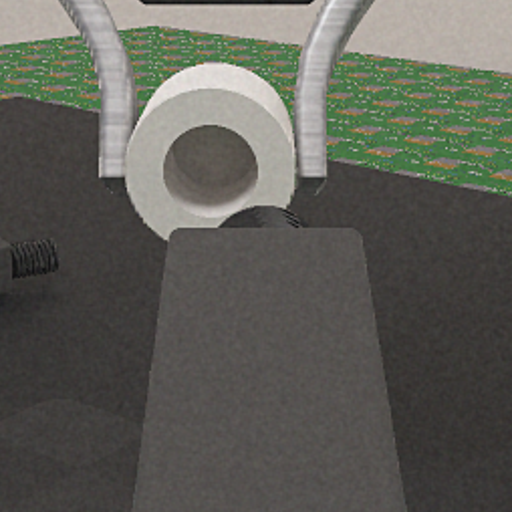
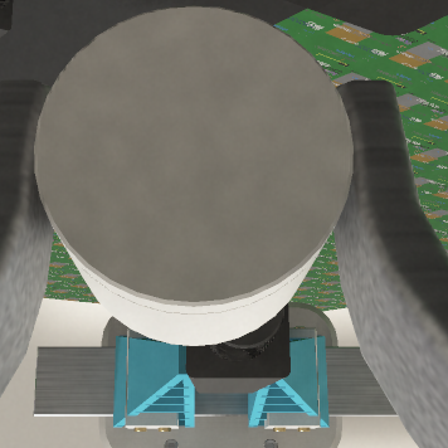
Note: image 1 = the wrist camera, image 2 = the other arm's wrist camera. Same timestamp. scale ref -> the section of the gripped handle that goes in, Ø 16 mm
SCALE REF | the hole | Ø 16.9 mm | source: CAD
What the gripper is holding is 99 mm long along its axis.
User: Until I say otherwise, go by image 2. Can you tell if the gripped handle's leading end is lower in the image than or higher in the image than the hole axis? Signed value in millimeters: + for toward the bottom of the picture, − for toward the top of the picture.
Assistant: 1.0
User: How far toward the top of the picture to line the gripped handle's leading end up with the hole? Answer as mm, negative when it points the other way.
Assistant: 1.0
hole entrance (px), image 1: (210, 171)
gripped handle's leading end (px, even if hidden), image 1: (264, 260)
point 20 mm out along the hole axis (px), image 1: (205, 199)
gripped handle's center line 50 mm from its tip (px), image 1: (266, 416)
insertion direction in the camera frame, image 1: [0.00, -0.22, 0.97]
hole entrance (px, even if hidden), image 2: (193, 223)
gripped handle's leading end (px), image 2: (243, 306)
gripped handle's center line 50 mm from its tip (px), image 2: (232, 341)
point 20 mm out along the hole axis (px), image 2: (193, 257)
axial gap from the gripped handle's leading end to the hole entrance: 57.1 mm
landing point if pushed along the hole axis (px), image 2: (267, 231)
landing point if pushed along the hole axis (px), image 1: (263, 166)
